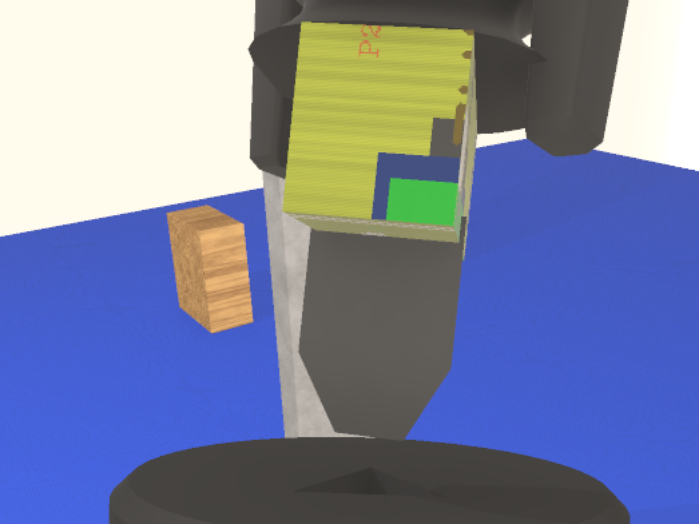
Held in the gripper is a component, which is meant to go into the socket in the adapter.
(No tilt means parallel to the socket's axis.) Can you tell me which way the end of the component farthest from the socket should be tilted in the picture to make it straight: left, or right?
Left
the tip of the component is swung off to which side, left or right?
left
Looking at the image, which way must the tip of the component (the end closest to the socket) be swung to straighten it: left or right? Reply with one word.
right
